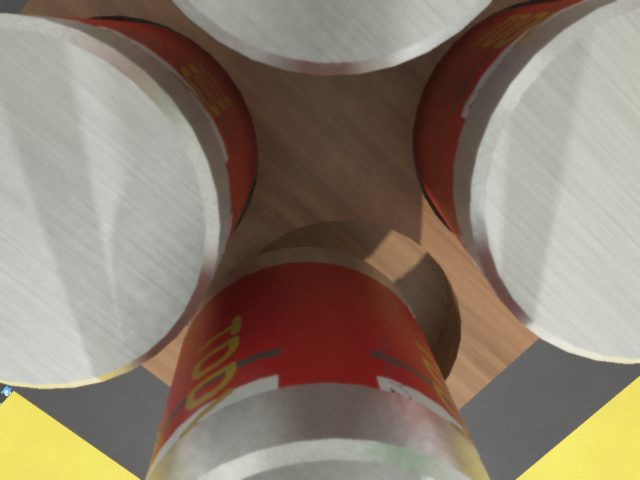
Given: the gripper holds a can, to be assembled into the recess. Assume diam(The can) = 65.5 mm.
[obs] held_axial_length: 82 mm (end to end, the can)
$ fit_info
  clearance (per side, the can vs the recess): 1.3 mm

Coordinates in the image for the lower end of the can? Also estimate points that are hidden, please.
x=302, y=353

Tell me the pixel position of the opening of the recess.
x=342, y=335

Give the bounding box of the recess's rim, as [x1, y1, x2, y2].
[222, 220, 460, 436]

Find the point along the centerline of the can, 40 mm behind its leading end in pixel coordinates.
x=310, y=446

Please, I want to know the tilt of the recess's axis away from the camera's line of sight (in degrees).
27°

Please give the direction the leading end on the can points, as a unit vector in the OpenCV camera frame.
[-0.08, -0.34, 0.94]

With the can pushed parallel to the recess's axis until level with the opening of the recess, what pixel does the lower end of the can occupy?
x=303, y=346

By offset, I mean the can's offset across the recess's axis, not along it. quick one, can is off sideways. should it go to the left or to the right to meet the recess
to the right

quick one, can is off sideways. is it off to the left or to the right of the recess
to the left

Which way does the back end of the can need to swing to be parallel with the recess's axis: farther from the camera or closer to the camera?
closer

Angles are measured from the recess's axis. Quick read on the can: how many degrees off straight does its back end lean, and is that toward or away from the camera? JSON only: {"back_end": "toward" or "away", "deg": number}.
{"back_end": "away", "deg": 2}

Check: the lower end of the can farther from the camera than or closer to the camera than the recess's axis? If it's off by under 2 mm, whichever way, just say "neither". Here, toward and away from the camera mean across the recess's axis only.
farther

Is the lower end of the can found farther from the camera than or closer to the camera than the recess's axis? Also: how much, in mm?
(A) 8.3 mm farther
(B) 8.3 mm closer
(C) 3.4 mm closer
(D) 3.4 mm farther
D

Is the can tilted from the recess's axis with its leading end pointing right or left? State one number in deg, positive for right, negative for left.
-4
